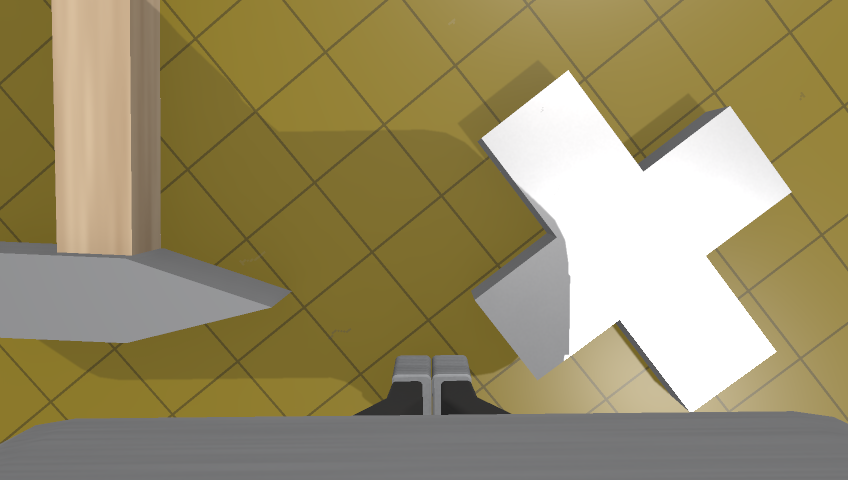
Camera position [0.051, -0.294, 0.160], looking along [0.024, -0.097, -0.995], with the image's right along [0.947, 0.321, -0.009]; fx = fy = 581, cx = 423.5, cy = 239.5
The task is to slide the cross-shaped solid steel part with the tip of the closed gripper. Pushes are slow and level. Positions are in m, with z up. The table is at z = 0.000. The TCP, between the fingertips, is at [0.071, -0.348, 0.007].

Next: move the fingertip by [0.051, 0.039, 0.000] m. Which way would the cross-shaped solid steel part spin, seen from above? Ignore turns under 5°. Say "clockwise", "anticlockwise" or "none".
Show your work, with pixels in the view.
The push goes from [431, 396] to [661, 323].
In the view, it goes mostly right.
The center of mass is at [623, 243].
The push's line passes below the center of mass.
Pushing right, below the center of mass, turns it counterclockwise.
Answer: anticlockwise

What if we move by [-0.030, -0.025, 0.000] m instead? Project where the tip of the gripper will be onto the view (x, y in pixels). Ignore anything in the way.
[299, 445]

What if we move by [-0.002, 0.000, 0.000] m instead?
[425, 394]
